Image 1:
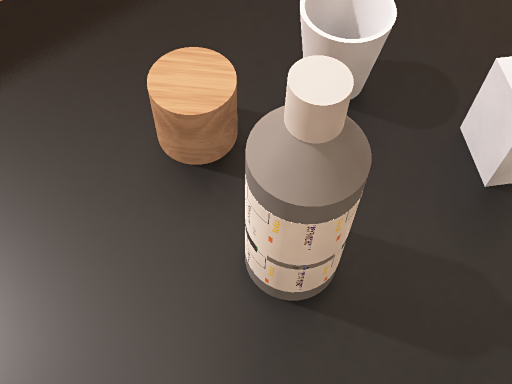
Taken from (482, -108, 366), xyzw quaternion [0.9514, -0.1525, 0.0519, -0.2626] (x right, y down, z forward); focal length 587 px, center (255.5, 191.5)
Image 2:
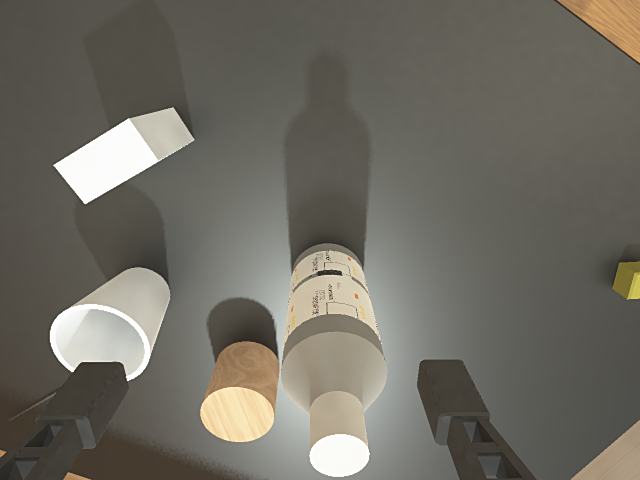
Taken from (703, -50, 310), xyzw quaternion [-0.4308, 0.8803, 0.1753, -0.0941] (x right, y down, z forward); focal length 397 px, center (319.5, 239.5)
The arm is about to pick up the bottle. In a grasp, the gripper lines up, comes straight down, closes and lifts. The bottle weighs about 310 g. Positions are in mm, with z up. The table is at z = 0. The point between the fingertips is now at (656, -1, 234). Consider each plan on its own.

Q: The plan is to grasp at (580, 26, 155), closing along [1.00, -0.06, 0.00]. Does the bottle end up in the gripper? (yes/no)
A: no

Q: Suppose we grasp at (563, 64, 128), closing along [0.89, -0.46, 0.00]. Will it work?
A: No.

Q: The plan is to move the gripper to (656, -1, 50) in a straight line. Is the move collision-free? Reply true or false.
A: true
